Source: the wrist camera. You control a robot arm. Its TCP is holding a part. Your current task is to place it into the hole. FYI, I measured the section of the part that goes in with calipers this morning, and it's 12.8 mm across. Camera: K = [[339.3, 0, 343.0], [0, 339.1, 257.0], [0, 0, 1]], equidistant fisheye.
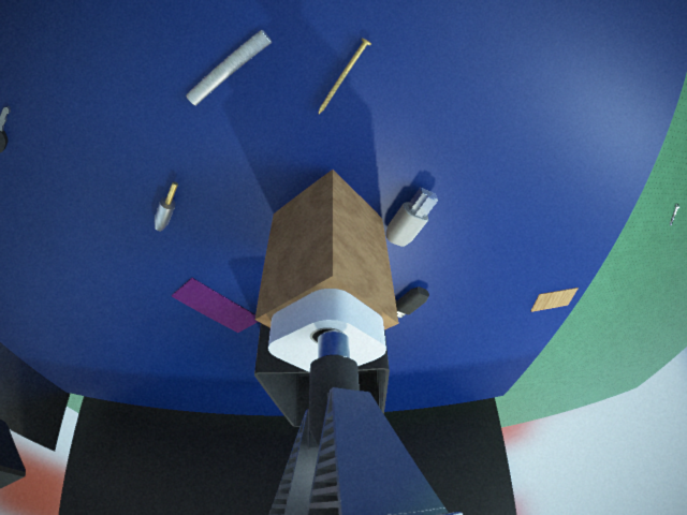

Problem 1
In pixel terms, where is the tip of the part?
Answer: [333, 335]
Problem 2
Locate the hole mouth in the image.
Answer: [327, 336]
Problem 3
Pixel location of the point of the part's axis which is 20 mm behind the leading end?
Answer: [334, 380]
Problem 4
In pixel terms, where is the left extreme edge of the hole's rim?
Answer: [312, 336]
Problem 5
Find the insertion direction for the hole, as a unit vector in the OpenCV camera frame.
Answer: [-0.03, -0.73, 0.68]
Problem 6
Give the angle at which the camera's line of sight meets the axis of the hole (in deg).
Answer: 60°
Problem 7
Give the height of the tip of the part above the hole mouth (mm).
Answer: 2 mm
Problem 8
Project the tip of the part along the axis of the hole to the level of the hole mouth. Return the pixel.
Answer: [333, 331]
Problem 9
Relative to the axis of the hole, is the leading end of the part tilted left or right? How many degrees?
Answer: 0°
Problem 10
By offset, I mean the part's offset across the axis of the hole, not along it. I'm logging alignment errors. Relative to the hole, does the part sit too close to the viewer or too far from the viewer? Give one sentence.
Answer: It sits too close to the viewer.
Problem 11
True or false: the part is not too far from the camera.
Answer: True
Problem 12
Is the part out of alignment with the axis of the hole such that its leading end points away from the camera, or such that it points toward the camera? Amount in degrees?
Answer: 0°
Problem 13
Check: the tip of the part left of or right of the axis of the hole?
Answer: Right
